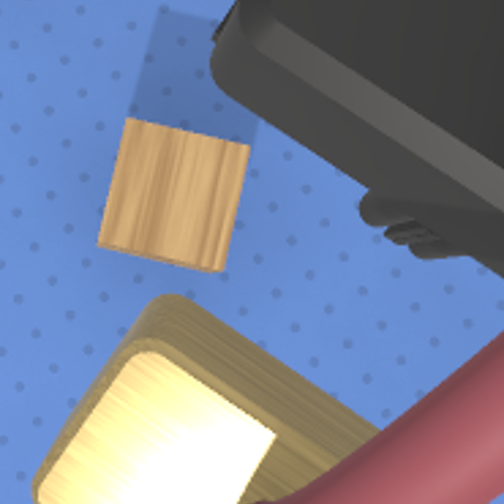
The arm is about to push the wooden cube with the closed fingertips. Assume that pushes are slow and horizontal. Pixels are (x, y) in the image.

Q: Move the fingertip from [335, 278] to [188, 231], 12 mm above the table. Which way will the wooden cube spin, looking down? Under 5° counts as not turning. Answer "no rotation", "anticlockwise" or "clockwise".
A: clockwise
